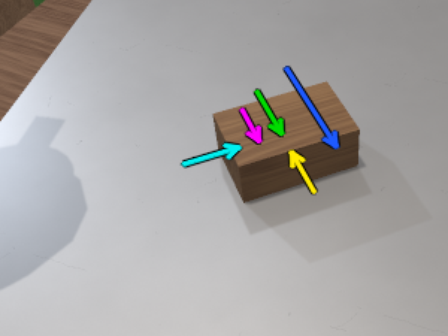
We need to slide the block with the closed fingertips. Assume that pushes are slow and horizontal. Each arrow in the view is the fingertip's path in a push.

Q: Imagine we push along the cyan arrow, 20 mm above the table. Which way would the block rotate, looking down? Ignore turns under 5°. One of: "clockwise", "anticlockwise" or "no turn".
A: no turn
